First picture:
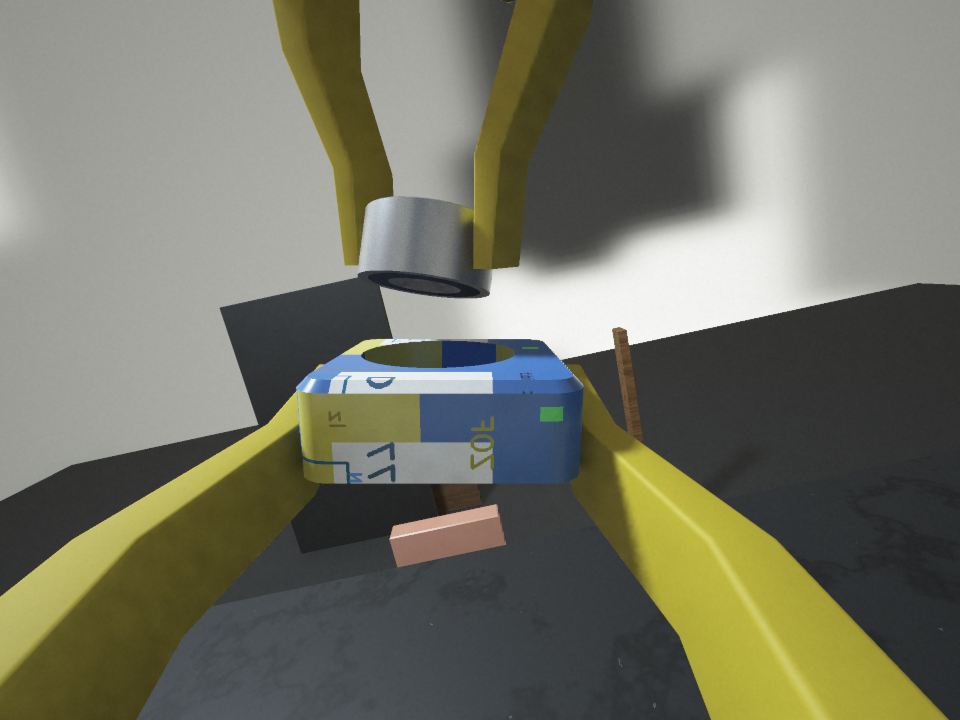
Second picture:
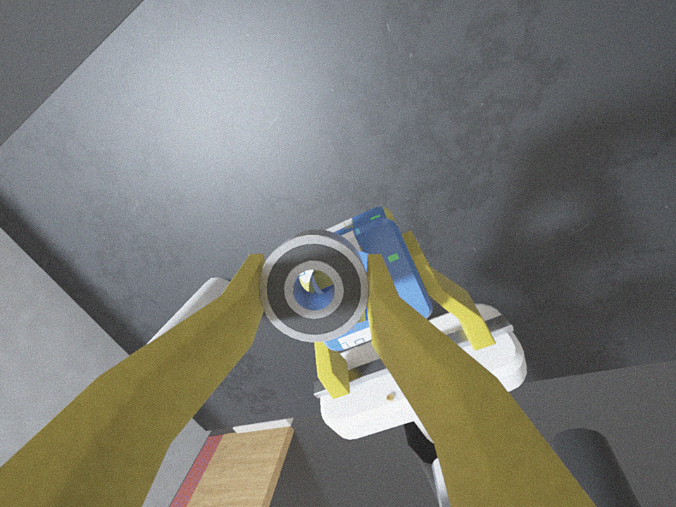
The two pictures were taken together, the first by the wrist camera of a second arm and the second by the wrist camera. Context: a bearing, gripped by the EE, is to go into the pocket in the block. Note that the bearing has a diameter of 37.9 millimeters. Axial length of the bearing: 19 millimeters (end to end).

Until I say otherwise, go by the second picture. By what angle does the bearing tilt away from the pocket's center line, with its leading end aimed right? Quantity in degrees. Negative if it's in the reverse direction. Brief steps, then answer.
Leading end at x=317, y=276
10 mm back along its center line: x=315, y=283
If it were straight, that would be at x=315, y=289
The difference has a component of 0.1 px right
At about 2.71 px/mm, that's 0.1 / 2.71 = 0.0 mm
Its back end leans asin(0.0 / 10) = 0° that way
So: 0

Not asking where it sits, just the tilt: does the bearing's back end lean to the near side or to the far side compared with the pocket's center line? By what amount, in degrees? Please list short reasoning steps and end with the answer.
If it were straight, the bearing would be seen about 28° from end-on
It's seen about 15° from end-on
Its back end leans 28 - 15 = 13° to the near side, so its leading end points to the far side
So: near side, 13 deg

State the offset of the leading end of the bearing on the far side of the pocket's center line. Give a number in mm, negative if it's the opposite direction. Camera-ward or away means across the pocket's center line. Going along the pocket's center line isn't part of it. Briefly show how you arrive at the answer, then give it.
The second picture: leading end at x=317, y=276, pocket at x=350, y=288
The first picture: leading end at x=424, y=286, pocket at x=439, y=352
Let g be the gap along the axis, d the offset away from the second picture's camera, and s the offset to the right in the second picture
s ≈ -14.3 mm
In the second picture it looks -5.1 mm out along the axis: 0.5 g + 0.86 d + 0.08 s = -5.1
In the first picture it looks 19.1 mm out along the axis: 0.98 g - 0.14 d - 0.1 s = 19.1
Solving: g = 16.0 mm, d = -13.9 mm
So: -13.9

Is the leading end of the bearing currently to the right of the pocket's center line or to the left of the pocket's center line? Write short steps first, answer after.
Leading end at x=317, y=276, pocket at x=350, y=288
Gap along the axis ≈ 15.9 mm
Pushed straight in, it lands at x=320, y=259
Its miss has a component of 31.6 px left
Scale that way ≈ 2.21 px/mm
Offset = 31.6 / 2.21 = 14.3 mm
So: left
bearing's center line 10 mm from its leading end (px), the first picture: x=428, y=251
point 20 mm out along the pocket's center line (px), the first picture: x=437, y=271
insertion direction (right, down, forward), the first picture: [0.00, 0.98, 0.19]
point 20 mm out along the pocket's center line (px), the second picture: x=350, y=313
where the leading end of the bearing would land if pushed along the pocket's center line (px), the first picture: x=426, y=340

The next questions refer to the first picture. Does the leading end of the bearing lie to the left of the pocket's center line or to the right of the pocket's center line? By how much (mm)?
left, 3.6 mm

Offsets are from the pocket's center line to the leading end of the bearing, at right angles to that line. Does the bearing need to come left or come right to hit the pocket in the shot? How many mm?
Right, 3.6 mm
